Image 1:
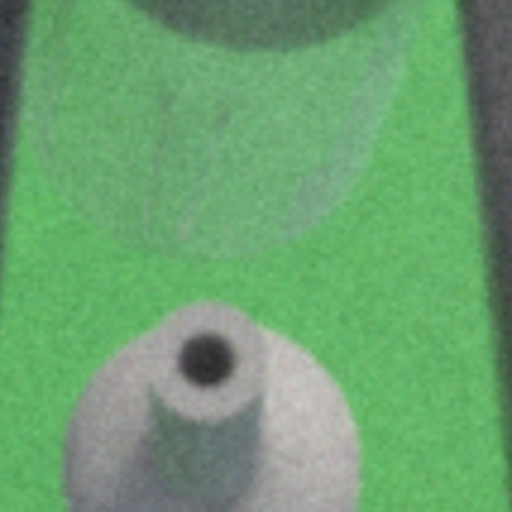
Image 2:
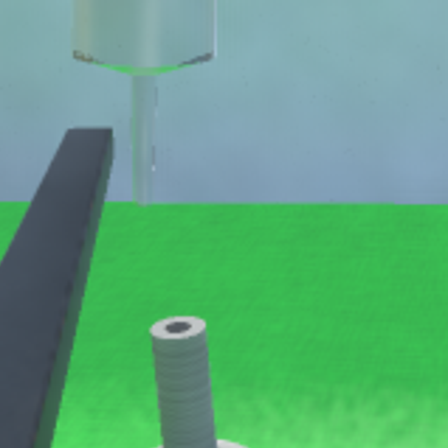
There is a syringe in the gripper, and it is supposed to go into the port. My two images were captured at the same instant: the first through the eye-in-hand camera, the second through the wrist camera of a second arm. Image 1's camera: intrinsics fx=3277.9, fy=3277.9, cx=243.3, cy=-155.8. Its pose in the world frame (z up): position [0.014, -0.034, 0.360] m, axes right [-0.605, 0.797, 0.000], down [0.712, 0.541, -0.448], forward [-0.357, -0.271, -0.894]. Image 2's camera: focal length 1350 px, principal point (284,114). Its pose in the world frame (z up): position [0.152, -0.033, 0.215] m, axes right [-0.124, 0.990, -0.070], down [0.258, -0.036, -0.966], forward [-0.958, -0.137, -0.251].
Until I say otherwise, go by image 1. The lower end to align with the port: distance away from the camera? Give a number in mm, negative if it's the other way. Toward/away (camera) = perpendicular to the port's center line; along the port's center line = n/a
-3.3
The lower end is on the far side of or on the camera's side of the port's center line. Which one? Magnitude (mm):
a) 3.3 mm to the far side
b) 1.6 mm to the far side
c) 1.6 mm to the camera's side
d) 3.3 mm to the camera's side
a
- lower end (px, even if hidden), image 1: (166,221)
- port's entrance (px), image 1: (206,360)
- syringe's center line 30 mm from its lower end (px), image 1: (210,49)
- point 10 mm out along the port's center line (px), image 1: (205,316)
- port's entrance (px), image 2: (178,327)
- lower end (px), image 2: (143,204)
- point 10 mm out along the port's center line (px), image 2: (172,268)
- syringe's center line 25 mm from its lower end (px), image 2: (143,46)
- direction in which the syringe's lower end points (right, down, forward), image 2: [-0.02, 0.98, 0.20]
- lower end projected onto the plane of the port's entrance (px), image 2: (155,325)
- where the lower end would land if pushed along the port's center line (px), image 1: (172,318)
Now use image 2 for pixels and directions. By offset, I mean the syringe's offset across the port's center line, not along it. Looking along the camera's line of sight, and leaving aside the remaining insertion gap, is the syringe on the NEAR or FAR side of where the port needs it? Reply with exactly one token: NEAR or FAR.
FAR
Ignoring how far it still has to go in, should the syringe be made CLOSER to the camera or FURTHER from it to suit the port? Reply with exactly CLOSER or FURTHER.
CLOSER
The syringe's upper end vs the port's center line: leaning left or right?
right
